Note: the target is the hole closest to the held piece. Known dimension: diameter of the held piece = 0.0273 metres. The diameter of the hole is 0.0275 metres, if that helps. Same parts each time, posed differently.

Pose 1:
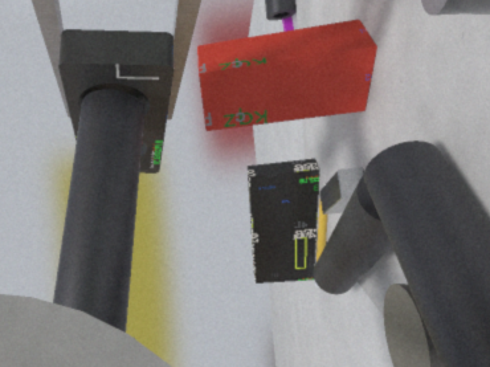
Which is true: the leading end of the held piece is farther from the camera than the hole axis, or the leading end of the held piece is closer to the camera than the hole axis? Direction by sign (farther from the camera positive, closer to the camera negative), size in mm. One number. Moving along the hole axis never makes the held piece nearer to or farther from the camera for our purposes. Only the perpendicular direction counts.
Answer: -2.1
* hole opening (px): [114, 105]
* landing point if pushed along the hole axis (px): [113, 102]
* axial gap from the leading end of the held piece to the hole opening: 3.0 mm

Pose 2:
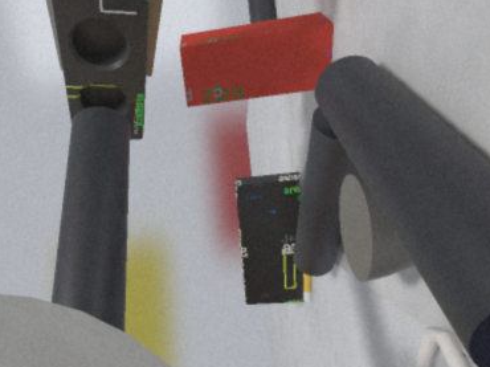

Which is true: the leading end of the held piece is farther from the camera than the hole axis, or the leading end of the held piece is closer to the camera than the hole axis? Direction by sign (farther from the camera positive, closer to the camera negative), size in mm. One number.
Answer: 7.7
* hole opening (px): [99, 46]
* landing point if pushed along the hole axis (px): [110, 61]
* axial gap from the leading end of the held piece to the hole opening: 46.0 mm

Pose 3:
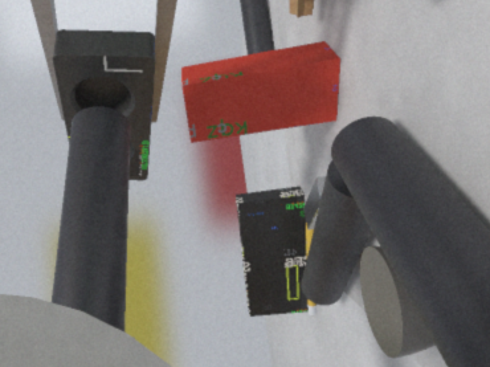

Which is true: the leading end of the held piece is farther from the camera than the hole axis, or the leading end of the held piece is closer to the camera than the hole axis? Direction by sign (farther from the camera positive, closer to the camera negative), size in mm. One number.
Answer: 0.0
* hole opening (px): [102, 101]
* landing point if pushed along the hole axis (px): [102, 101]
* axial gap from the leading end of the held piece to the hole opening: 16.0 mm

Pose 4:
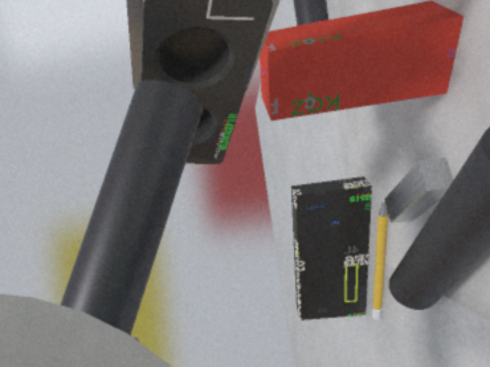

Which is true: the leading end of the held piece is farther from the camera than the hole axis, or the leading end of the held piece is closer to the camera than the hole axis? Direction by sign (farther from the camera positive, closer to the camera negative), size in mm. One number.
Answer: 3.8
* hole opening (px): [194, 60]
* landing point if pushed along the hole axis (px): [168, 70]
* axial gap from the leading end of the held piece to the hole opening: 15.3 mm

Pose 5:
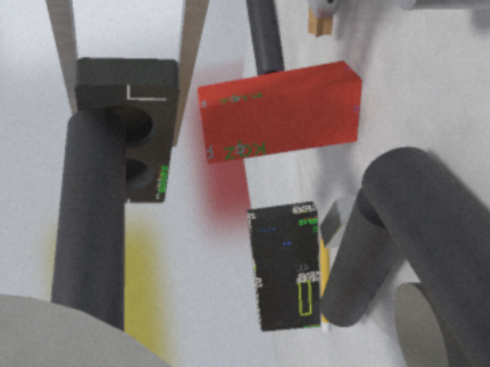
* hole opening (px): [123, 128]
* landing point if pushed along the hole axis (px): [96, 127]
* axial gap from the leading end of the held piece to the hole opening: 0.9 mm

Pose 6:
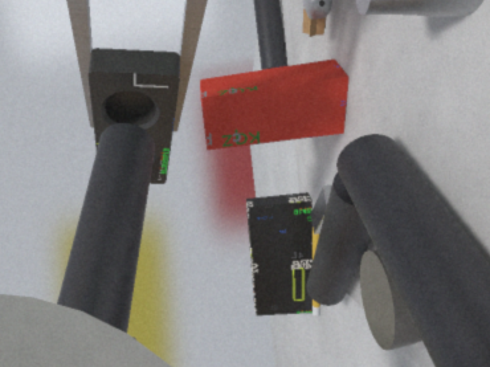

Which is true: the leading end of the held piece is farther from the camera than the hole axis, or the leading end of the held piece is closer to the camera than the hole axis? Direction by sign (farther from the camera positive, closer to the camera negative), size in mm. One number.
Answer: -6.8
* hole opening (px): [130, 112]
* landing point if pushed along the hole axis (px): [130, 103]
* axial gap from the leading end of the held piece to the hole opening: 26.7 mm

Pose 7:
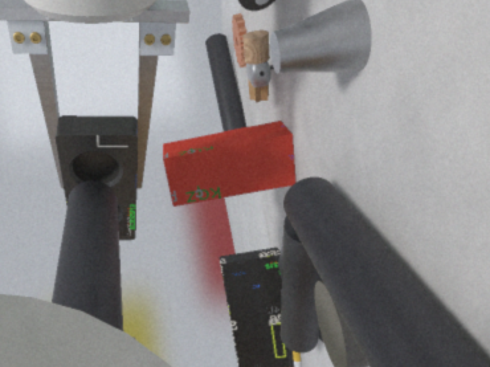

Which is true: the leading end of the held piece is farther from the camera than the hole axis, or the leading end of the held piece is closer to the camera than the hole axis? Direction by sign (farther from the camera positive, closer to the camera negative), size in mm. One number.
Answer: 2.8
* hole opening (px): [96, 171]
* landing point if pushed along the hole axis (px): [94, 174]
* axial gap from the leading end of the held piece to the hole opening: 21.9 mm

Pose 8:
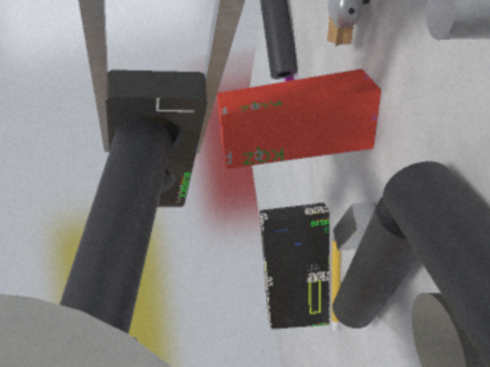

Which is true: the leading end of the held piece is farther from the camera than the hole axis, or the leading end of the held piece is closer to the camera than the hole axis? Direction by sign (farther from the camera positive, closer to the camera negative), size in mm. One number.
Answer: -2.8
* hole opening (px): [150, 137]
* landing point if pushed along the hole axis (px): [143, 134]
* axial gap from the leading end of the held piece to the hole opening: 3.0 mm
